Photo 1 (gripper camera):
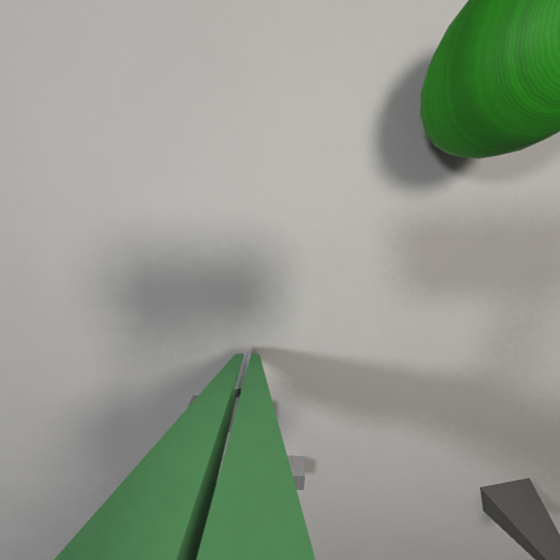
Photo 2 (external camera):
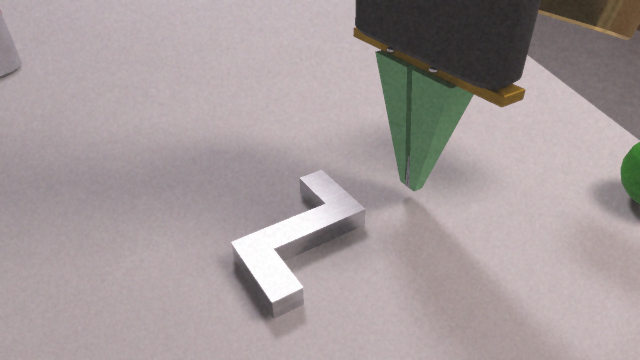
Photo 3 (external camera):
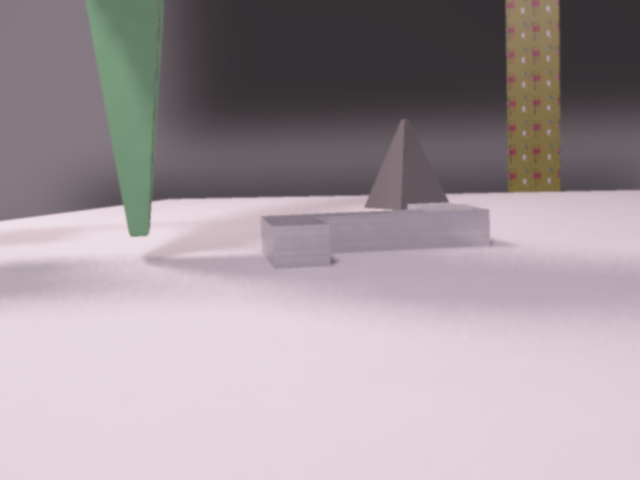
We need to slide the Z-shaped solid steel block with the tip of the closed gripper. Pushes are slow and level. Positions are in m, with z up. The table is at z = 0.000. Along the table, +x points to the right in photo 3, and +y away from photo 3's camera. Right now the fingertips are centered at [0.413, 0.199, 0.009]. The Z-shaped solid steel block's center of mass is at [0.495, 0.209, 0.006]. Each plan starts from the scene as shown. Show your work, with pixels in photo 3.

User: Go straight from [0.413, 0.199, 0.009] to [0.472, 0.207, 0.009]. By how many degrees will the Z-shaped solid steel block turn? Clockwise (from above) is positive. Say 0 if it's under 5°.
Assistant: Center of mass: [374, 230]
Path: [139, 235] to [311, 227]
Looking along the push, its line passes 0.001 m left of the center of mass.
That leaves almost no lever to turn it.
Answer: 0

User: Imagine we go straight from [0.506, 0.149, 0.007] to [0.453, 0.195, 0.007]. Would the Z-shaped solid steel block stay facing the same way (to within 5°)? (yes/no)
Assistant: Center of mass: [374, 230]
Path: [427, 247] to [255, 238]
Looking along the push, its line passes 0.038 m left of the center of mass.
Pushing on the left turns it clockwise.
Answer: no
